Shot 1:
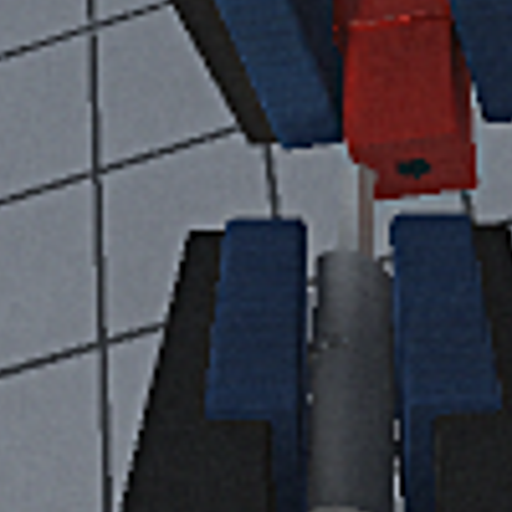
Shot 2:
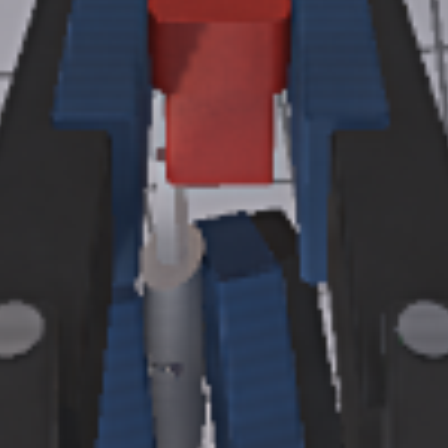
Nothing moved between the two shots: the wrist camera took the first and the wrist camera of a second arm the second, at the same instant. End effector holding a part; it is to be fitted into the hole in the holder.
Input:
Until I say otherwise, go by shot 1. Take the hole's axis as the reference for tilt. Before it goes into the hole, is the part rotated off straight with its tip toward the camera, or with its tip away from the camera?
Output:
It's rotated with its tip away from the camera.

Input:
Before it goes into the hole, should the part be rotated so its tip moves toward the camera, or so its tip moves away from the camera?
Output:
It should be rotated so its tip moves toward the camera.

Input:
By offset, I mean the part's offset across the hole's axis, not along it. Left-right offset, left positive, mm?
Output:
6.0 mm

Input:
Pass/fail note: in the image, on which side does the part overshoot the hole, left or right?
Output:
Left

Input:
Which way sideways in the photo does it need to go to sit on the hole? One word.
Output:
right
